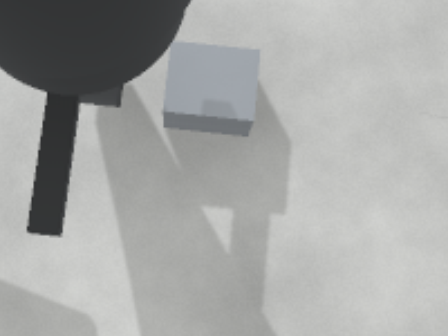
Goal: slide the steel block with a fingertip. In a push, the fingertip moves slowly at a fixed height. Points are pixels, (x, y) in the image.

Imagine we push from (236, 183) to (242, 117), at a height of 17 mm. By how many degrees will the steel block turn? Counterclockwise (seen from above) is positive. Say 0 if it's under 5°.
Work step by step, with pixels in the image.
In the image, it goes mostly up.
The center of mass is at (210, 90).
The push's line passes right of the center of mass.
Pushing up, right of the center of mass, turns it counterclockwise.
Answer: 23
